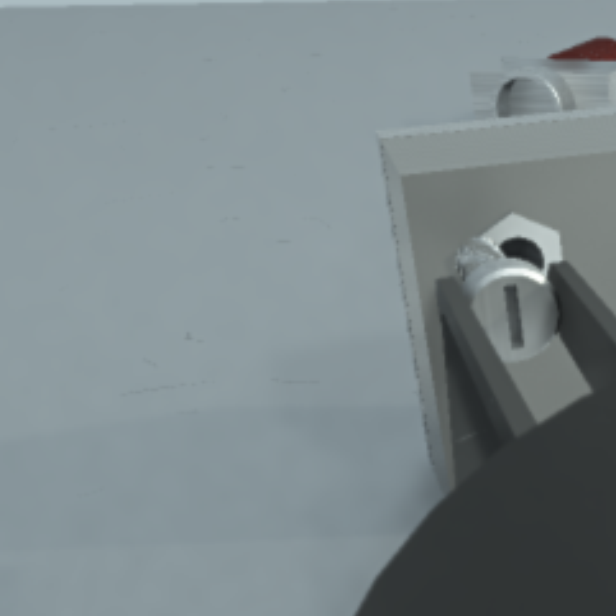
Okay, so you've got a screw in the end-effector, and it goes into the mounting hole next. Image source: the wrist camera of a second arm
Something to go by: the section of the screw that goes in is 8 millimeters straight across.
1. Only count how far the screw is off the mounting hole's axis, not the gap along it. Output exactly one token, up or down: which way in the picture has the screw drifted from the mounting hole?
up
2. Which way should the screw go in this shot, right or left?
It should go right.
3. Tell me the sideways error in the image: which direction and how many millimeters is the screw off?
Left, 8.1 mm
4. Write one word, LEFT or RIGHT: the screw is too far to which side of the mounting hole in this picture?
LEFT
